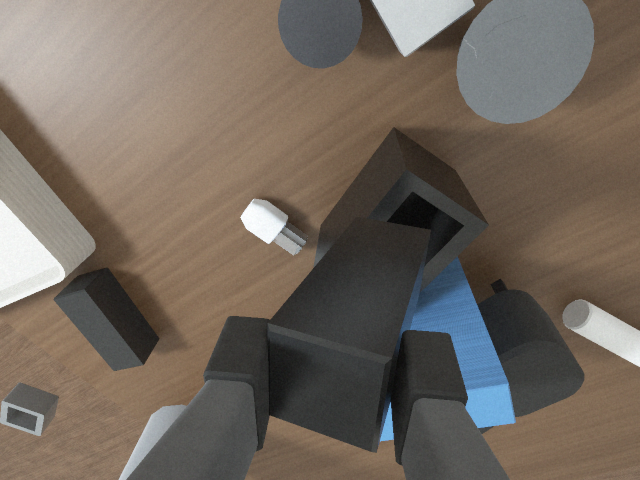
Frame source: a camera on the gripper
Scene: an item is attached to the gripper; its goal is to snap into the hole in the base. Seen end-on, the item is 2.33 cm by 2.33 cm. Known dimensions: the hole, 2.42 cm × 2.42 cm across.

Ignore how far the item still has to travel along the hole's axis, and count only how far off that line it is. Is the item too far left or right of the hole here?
left

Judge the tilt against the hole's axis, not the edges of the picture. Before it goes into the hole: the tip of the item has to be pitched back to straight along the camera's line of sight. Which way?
Toward the lens

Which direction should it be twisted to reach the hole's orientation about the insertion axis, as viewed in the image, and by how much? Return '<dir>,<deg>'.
clockwise,31

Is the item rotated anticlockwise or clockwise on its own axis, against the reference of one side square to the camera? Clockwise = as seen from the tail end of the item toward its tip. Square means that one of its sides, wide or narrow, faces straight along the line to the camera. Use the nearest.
anticlockwise

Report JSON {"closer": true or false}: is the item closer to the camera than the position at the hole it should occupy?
{"closer": true}

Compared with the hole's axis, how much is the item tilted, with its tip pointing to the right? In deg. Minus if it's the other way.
13

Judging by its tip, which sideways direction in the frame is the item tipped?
Right

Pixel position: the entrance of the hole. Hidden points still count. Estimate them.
x=417, y=232

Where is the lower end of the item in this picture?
x=388, y=255

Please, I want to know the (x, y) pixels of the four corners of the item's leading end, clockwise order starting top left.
x=359, y=218, x=427, y=231, x=417, y=291, x=354, y=276

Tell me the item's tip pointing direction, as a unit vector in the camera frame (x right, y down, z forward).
[0.35, -0.37, 0.86]

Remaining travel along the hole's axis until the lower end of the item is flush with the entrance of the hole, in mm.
22.3 mm

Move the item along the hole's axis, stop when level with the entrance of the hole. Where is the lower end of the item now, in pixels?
x=384, y=223

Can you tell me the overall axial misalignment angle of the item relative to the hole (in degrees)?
17 degrees
